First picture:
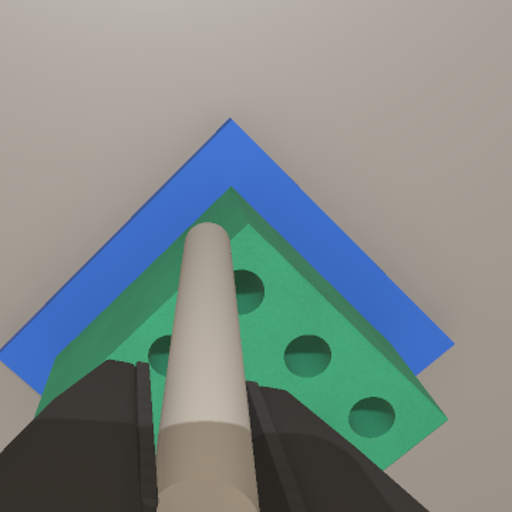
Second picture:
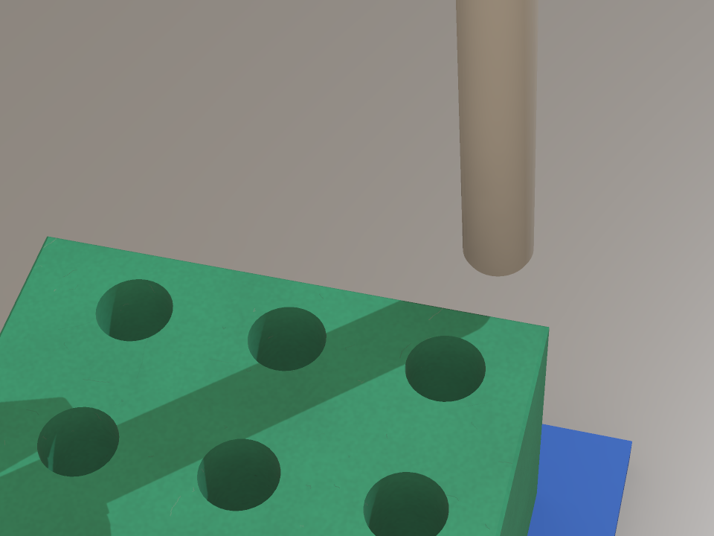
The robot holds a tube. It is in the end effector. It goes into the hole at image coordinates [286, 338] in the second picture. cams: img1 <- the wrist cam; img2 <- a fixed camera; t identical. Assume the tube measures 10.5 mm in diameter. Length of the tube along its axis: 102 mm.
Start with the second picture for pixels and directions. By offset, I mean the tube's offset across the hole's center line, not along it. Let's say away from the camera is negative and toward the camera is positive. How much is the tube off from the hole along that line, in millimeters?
-8.1 mm
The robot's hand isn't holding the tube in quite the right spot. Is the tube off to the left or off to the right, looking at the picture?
It's off to the right.
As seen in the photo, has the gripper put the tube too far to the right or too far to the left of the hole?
It has put it too far to the right.
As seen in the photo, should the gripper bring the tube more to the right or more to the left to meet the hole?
It should bring it more to the left.
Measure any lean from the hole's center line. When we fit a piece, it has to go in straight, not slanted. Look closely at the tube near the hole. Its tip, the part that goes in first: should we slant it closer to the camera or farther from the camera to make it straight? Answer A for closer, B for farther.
B
